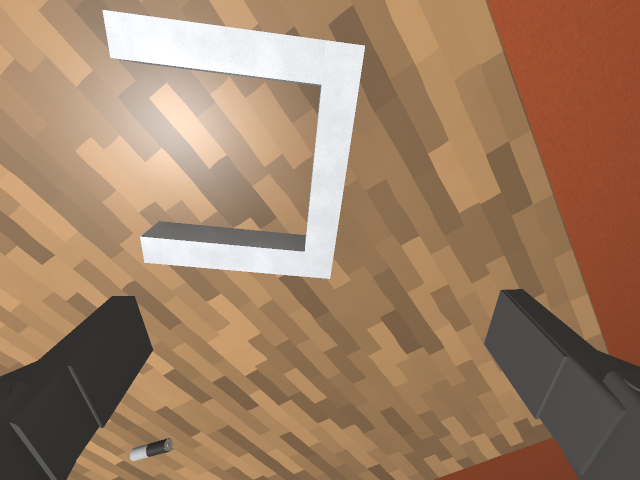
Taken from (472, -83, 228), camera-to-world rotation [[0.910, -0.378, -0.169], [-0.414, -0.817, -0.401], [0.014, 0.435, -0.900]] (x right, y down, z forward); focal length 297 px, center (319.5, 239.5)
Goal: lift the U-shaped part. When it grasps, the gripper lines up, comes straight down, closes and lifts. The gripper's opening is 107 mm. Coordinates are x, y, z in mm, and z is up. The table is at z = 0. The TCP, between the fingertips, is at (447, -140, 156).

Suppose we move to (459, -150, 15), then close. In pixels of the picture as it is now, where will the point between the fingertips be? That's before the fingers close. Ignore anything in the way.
(336, 195)

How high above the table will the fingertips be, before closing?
15 mm

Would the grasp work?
Yes

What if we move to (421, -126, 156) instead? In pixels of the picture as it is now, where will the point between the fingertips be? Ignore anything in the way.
(221, 317)

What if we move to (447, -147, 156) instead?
(327, 336)

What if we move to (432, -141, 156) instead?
(276, 339)

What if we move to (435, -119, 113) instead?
(269, 224)

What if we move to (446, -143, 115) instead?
(318, 261)

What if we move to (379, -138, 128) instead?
(171, 324)

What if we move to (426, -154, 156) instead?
(279, 369)
